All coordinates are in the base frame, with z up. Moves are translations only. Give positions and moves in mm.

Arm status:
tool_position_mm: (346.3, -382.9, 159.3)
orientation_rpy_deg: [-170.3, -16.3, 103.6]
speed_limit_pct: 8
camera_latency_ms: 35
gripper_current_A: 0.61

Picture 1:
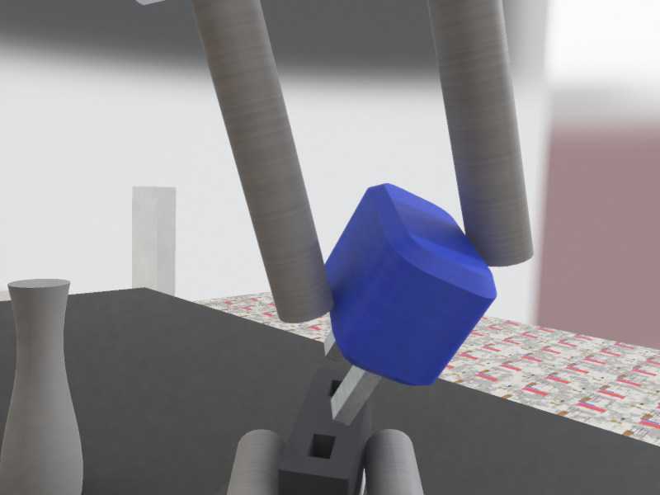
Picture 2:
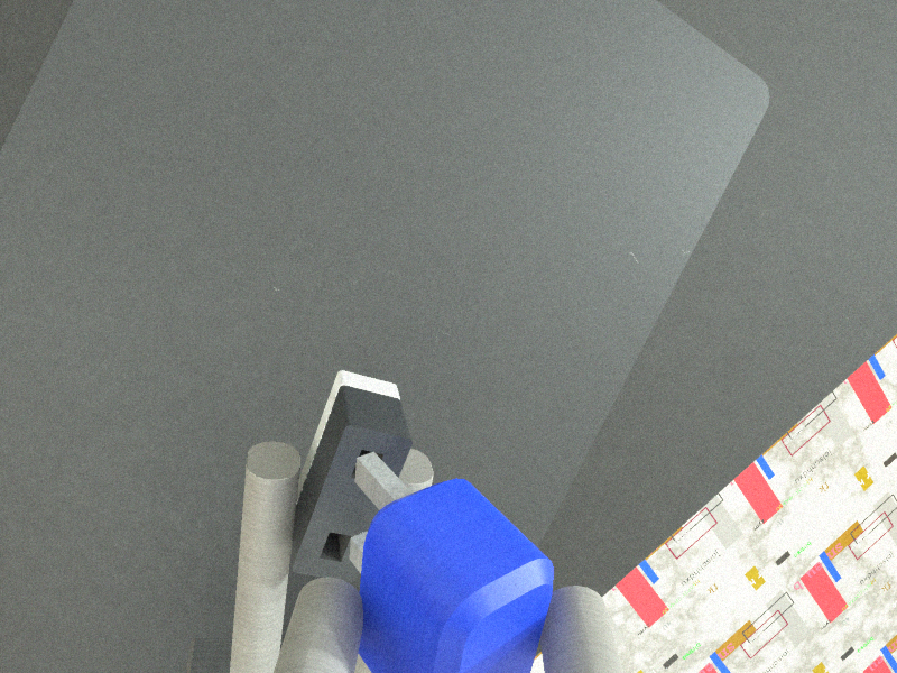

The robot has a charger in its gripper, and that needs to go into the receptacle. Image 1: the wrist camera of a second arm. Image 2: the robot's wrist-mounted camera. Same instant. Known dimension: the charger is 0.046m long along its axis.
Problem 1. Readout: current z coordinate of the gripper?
159.3 mm
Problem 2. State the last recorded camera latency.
35 ms
